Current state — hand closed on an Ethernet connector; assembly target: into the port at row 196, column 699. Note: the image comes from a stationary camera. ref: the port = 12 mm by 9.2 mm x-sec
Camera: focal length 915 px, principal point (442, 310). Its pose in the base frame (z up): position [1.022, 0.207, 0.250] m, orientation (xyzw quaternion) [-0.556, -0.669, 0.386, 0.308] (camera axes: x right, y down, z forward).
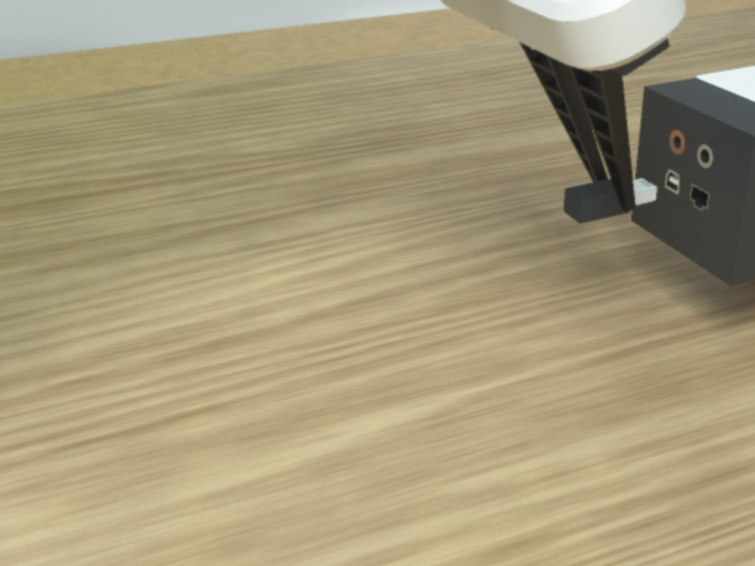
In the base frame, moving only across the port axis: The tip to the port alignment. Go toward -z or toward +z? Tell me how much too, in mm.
-z, 3.0 mm

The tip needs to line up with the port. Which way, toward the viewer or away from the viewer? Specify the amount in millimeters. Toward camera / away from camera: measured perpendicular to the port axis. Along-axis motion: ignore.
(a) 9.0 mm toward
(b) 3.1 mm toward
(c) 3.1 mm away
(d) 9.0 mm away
a

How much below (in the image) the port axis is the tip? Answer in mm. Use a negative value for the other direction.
-8.4

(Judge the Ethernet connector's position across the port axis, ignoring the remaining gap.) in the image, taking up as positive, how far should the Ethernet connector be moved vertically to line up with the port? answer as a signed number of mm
-8.4 mm

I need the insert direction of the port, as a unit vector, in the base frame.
[-0.58, 0.81, 0.00]

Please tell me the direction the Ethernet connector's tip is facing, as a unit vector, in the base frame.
[-0.58, 0.81, 0.00]

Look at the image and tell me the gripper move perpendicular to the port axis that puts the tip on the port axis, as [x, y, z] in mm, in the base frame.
[9.7, 7.0, -3.0]
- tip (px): (649, 189)
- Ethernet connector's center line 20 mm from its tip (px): (613, 196)
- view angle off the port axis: 53°
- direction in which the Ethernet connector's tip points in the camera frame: [0.91, -0.23, 0.35]
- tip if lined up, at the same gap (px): (664, 204)
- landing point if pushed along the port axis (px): (684, 181)
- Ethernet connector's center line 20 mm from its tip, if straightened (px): (613, 196)
